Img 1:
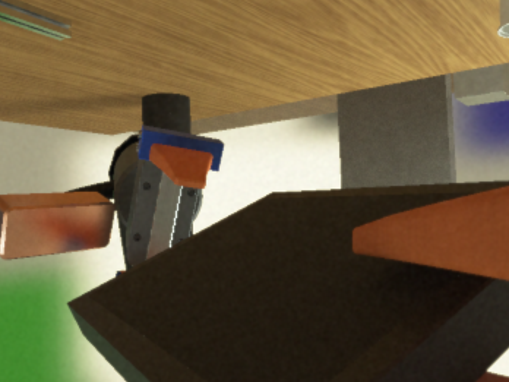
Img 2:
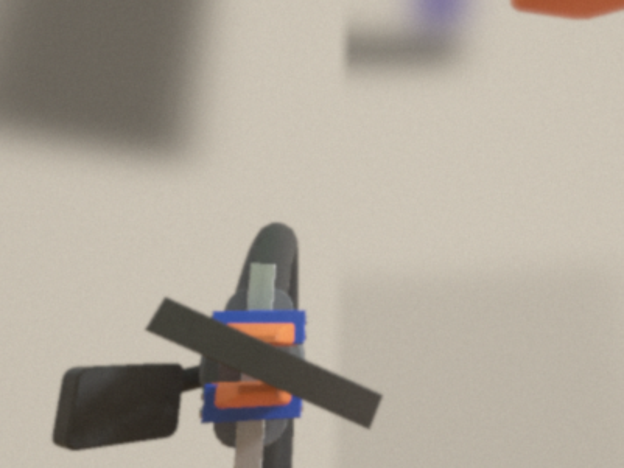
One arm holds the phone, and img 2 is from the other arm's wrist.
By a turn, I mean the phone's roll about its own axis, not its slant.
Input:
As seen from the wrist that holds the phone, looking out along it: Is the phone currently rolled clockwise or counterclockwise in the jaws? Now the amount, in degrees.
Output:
counterclockwise, 24.2°

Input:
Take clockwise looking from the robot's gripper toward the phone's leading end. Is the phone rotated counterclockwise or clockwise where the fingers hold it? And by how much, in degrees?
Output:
counterclockwise, 24.2°
